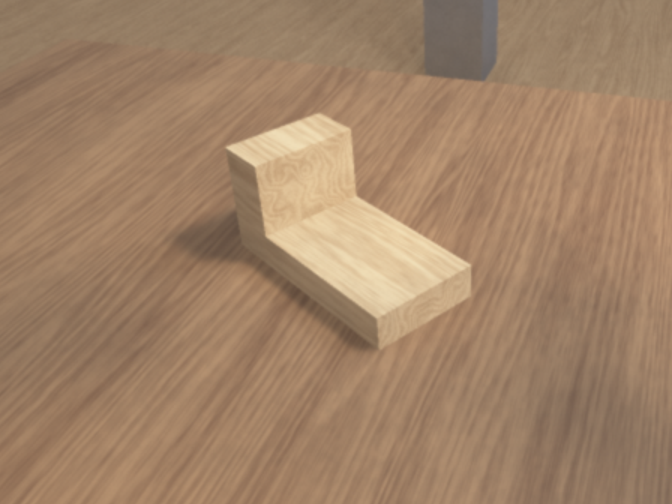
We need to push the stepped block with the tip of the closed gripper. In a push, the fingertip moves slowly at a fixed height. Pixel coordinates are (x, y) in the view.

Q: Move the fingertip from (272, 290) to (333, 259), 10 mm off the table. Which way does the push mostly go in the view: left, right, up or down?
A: right

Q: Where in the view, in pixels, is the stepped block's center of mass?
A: (329, 225)

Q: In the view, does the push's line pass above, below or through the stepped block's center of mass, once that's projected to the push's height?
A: Below it

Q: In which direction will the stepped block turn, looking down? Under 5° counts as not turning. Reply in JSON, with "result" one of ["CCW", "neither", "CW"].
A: {"result": "CCW"}
